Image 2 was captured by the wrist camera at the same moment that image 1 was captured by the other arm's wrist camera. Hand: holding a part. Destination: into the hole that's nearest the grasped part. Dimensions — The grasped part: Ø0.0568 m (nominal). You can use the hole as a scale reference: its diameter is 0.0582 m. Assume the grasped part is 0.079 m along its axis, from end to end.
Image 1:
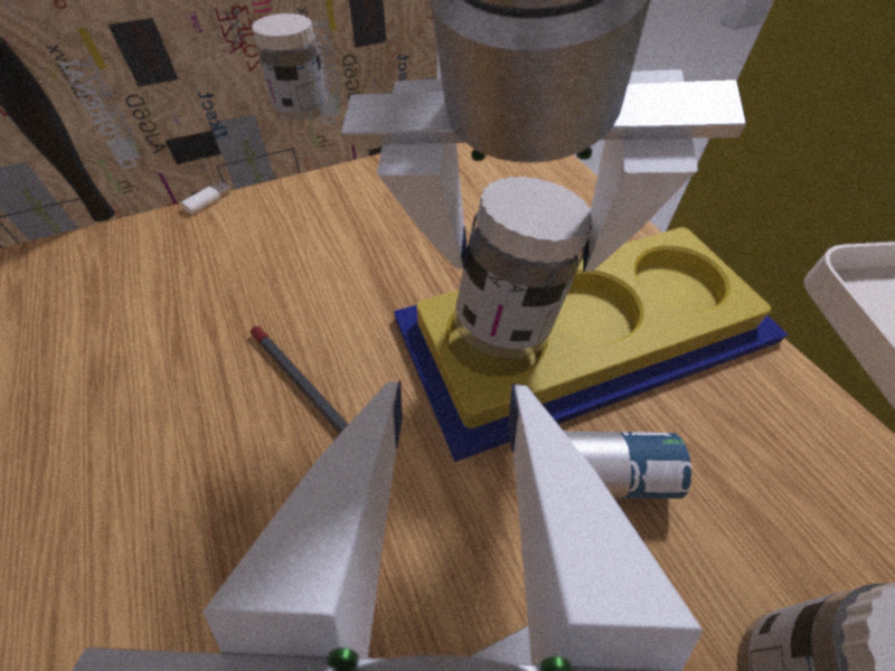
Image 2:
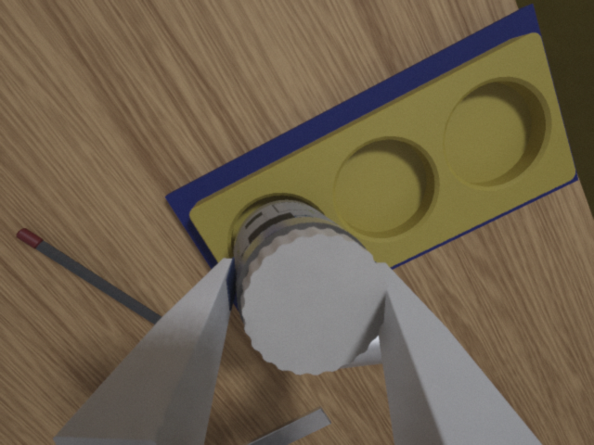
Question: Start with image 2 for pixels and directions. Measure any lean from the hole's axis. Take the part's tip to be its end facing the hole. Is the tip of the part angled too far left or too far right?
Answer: Too far left
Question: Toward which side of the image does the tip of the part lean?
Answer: Left
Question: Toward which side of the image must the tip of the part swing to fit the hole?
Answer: Right
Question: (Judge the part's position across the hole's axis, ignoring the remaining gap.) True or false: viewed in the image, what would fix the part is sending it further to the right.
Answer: False
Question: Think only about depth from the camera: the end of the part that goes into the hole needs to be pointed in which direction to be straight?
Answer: Toward the camera
